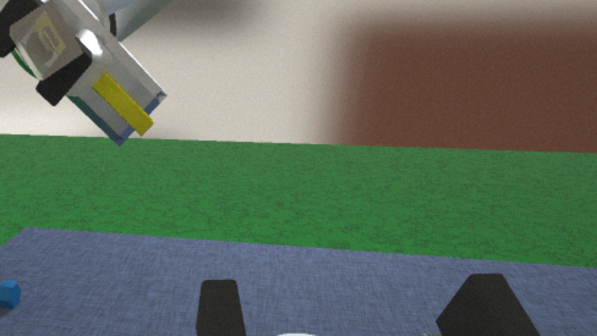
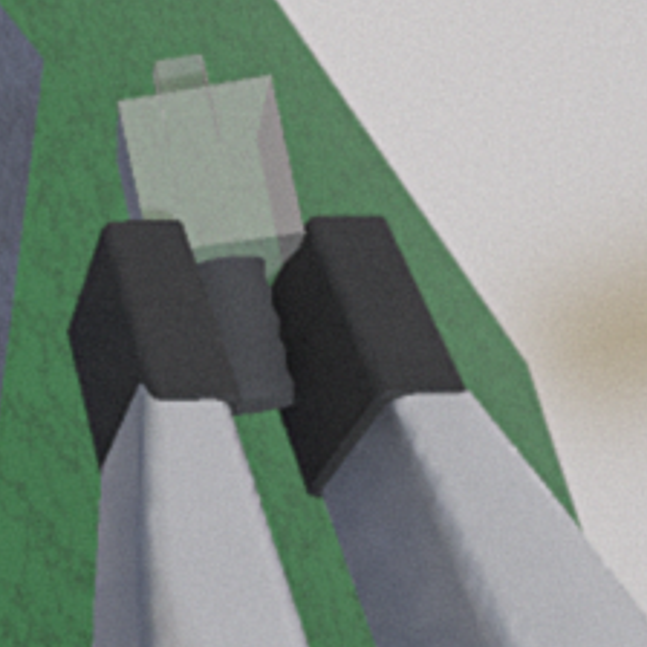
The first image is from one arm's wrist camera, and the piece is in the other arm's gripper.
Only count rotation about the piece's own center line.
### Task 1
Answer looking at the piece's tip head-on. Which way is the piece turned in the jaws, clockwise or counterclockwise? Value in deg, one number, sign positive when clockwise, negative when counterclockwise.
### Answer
16

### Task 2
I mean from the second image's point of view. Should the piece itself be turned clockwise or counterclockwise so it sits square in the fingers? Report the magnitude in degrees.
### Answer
Clockwise, 16°

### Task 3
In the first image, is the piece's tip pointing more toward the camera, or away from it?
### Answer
Toward

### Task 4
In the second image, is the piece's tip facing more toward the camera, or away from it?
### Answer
Away

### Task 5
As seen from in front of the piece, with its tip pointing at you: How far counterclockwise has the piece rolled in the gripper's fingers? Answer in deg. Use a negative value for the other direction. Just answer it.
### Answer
-16
